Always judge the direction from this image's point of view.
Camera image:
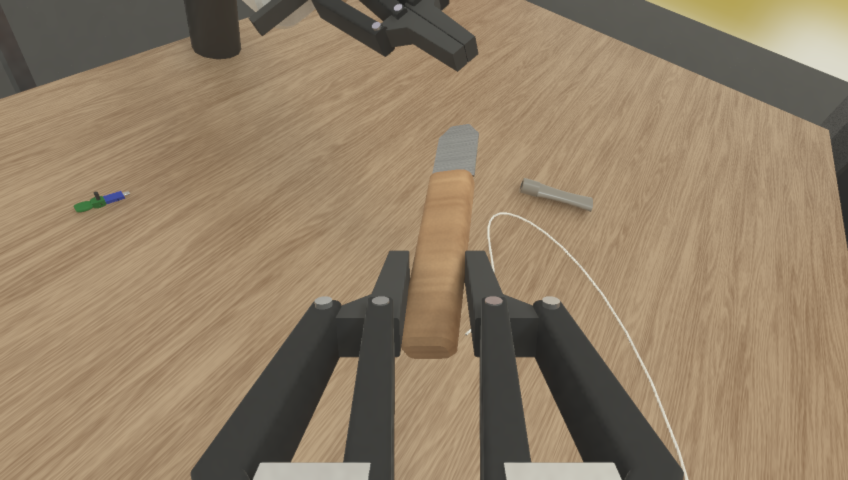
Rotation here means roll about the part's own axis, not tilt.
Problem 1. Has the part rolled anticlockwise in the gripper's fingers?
yes
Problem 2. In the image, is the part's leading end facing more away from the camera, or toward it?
away
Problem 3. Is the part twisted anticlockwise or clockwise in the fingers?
anticlockwise
